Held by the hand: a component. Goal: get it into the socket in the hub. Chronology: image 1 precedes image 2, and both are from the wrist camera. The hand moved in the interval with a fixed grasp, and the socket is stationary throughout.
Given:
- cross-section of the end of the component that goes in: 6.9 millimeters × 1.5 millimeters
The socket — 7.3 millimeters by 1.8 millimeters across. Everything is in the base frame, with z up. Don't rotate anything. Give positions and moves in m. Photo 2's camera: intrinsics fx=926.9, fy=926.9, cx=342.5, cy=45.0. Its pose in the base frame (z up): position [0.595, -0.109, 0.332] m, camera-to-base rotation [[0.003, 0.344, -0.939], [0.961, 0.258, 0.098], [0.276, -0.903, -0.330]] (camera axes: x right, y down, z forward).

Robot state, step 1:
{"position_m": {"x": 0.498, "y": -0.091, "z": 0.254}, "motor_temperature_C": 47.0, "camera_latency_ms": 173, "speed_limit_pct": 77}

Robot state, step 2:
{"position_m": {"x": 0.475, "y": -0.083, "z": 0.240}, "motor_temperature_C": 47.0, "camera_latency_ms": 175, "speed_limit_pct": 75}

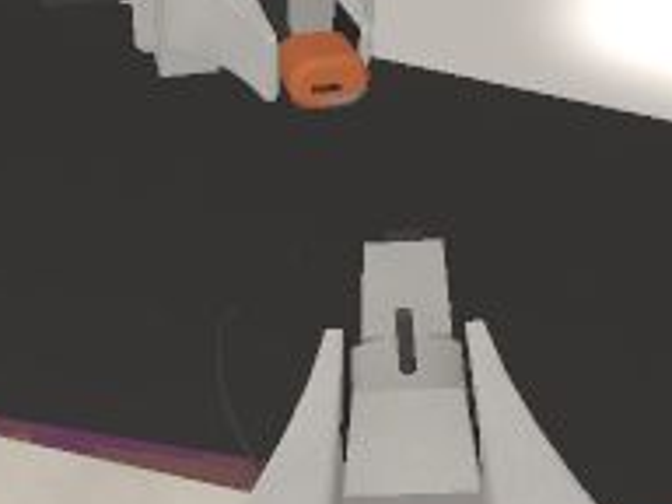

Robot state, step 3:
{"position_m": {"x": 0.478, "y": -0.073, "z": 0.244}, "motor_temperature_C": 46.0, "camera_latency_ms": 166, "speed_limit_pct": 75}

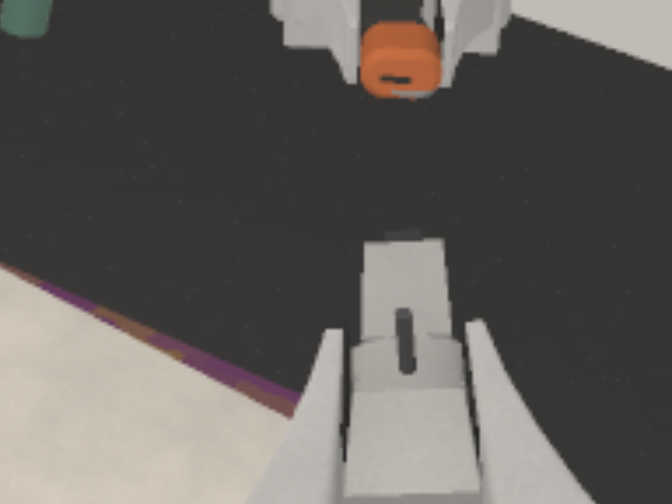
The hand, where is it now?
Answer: {"x": 0.478, "y": -0.073, "z": 0.244}
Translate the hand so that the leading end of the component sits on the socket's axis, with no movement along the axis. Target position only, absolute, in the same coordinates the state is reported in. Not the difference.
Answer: {"x": 0.479, "y": -0.075, "z": 0.249}
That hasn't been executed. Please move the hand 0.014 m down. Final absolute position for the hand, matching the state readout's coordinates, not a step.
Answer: {"x": 0.478, "y": -0.073, "z": 0.230}
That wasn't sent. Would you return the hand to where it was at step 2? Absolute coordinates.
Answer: {"x": 0.475, "y": -0.083, "z": 0.240}
